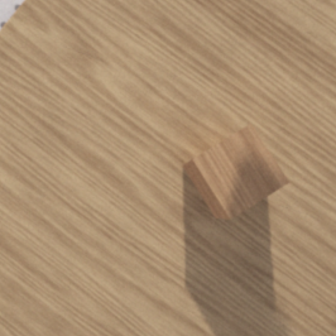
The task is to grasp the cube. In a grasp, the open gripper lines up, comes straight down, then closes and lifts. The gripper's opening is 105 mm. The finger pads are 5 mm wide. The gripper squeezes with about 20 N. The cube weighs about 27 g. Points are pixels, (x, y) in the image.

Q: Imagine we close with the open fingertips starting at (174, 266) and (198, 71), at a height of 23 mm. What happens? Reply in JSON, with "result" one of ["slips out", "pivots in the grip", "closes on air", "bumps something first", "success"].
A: {"result": "slips out"}
